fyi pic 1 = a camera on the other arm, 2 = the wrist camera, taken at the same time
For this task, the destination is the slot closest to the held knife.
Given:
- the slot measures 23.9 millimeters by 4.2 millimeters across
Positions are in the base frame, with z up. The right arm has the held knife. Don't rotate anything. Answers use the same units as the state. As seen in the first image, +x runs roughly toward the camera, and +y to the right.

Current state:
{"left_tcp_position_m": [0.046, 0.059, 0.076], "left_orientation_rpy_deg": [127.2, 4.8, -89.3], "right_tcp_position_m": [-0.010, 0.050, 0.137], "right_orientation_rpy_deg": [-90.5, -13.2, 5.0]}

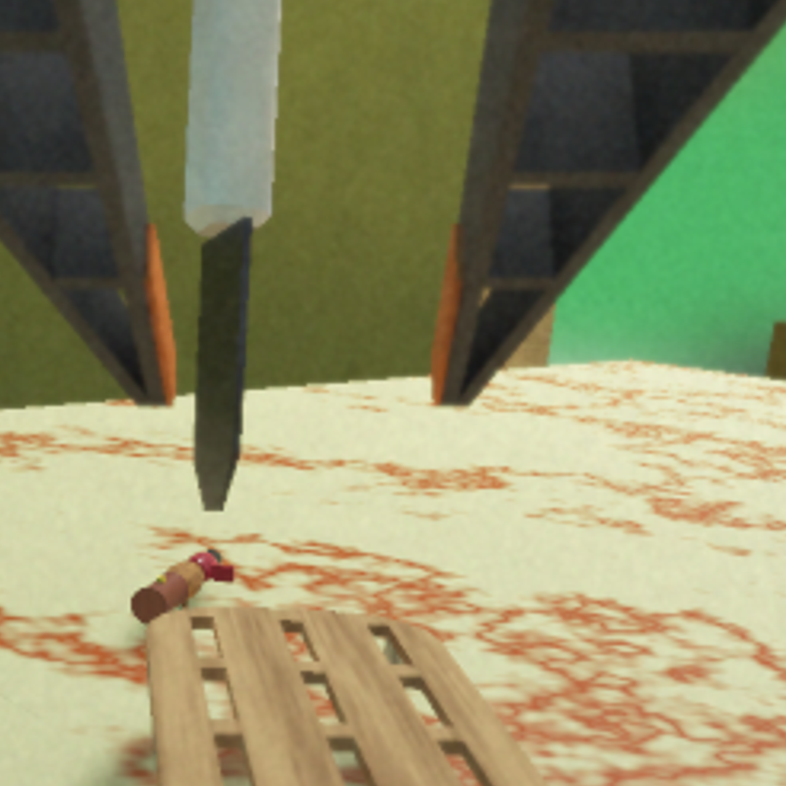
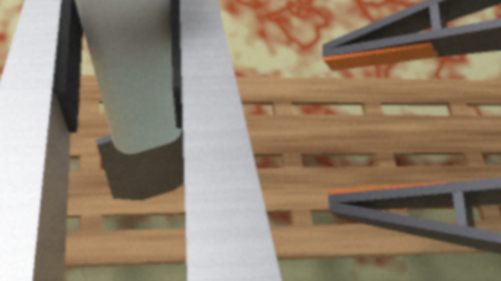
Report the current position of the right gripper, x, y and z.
[-0.010, 0.050, 0.137]
